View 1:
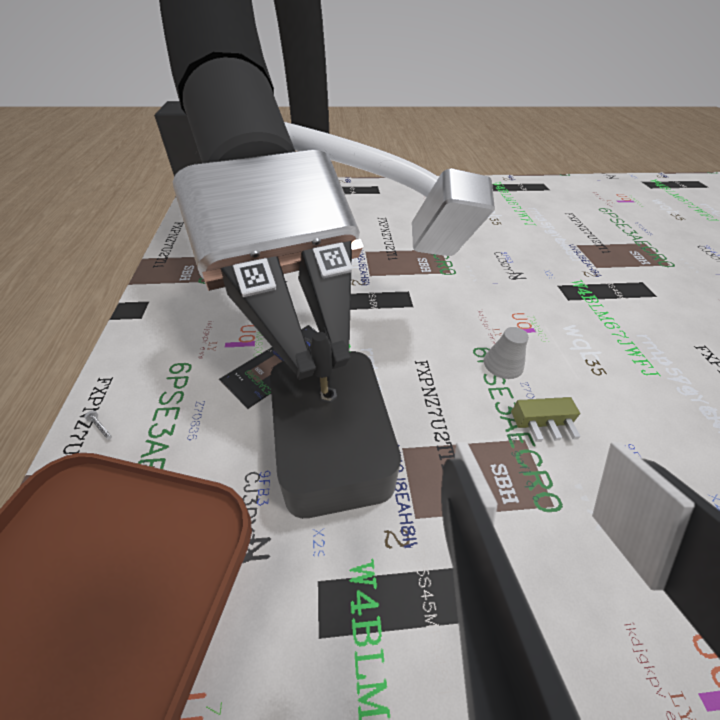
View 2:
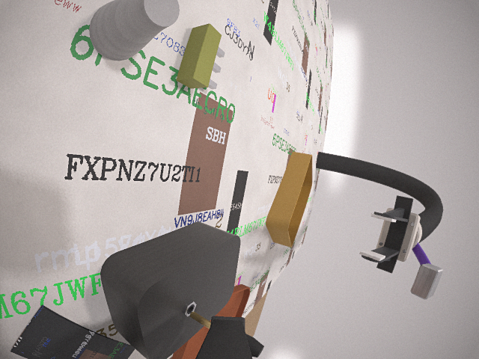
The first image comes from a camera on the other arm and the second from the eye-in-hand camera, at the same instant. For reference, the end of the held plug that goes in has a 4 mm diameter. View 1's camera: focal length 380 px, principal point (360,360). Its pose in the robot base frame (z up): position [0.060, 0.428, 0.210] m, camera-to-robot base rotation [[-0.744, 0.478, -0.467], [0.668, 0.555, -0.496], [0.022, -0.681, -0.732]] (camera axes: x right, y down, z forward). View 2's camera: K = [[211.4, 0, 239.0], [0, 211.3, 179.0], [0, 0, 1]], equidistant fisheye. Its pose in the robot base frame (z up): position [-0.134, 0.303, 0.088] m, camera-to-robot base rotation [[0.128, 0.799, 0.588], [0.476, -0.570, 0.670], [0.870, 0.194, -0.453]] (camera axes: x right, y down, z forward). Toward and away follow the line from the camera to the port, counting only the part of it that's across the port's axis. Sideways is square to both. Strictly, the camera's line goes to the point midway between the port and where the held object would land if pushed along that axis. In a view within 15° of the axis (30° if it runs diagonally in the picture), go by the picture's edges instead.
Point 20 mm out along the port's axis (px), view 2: (220,326)
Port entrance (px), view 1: (328,393)
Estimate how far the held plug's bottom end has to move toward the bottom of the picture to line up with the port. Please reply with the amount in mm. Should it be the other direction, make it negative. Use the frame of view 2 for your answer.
-2
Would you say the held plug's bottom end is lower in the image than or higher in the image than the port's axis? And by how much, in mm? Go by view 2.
Lower, 2 mm
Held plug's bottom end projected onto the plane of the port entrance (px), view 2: (189,312)
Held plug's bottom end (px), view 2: (191,313)
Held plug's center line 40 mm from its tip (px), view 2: (255,349)
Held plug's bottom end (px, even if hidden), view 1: (324,391)
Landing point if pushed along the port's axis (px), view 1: (324,393)
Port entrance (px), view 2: (190,309)
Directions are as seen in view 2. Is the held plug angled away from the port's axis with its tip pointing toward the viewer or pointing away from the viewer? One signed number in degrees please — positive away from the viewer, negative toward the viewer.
1
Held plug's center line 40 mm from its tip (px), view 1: (319,340)
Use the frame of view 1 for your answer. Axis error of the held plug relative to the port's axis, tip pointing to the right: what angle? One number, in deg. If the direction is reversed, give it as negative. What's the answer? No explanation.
1
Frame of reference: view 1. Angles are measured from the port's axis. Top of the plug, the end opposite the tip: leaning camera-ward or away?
Away
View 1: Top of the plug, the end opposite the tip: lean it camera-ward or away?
Camera-ward
